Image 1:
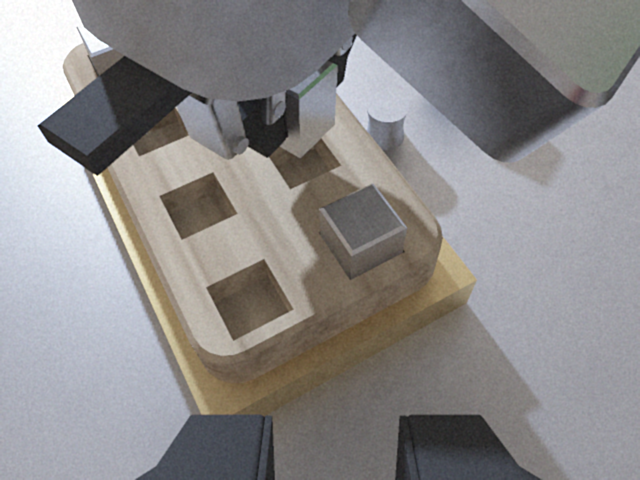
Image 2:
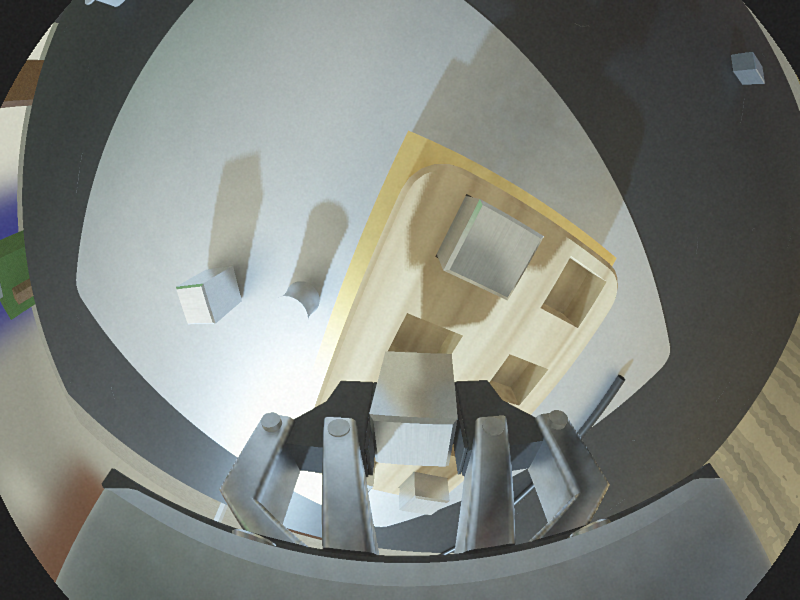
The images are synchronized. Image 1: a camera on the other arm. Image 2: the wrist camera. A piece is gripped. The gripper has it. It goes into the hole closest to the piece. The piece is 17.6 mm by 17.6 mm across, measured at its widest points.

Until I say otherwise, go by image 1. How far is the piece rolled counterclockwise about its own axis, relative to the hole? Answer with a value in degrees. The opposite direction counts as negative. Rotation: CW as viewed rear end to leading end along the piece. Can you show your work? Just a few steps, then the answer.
Across its leading end, its midline runs from (275, 119) to (315, 141)
Matched to the hole, that would run from (283, 115) to (307, 147)
So it's rolled about 24° counterclockwise
So: +24

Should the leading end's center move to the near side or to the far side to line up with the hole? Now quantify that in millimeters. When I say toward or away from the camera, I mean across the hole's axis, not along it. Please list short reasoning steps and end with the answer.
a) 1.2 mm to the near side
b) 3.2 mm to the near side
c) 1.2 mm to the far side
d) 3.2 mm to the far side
Image 1: leading end at (295, 130), hole at (302, 157)
Image 2: leading end at (417, 376), hole at (422, 348)
Let g be the gap along the axis, d the offset away from image 1's camera, and s the offset to the right in image 1
s ≈ -1.4 mm
In image 1 it looks 8.4 mm out along the axis: 0.63 g + 0.78 d = 8.4
In image 2 it looks -1.8 mm across the axis (right is positive): -0.81 d - 0.59 s = -1.8
Solving: g = 9.3 mm, d = 3.2 mm
So: b

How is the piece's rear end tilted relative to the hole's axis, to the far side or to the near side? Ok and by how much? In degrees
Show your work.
If it were straight, the piece would be seen about 41° from end-on
It's seen about 45° from end-on
Its rear end leans 45 - 41 = 4° to the far side, so its leading end points to the near side
So: Far side, 4 deg

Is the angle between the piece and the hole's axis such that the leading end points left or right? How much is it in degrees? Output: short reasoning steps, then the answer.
Leading end at (295, 130)
10 mm back along its center line: (294, 106)
If it were straight, that would be at (293, 108)
The difference has a component of 1.6 px right
At about 3.37 px/mm, that's 1.6 / 3.37 = 0.5 mm
Its rear end leans asin(0.5 / 10) = 3° that way, so its leading end points left
So: Left, 3 deg

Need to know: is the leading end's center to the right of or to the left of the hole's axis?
Left
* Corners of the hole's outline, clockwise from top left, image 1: (263, 149), (313, 127), (341, 165), (290, 189)
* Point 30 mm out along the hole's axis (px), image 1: (296, 89)
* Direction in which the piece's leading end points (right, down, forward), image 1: [-0.01, 0.57, 0.82]
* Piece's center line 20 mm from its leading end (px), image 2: (413, 430)
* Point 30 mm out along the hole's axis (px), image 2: (428, 423)
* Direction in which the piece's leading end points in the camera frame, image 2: [0.08, -0.41, 0.91]
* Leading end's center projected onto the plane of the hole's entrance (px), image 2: (416, 357)
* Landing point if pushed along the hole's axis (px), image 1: (297, 149)

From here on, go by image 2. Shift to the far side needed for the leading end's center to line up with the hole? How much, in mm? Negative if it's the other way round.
-3.1

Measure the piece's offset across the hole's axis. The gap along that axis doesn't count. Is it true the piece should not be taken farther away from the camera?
Yes

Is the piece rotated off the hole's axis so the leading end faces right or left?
Right

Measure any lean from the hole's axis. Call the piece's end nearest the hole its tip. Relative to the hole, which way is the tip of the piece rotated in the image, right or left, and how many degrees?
Right, 4 degrees
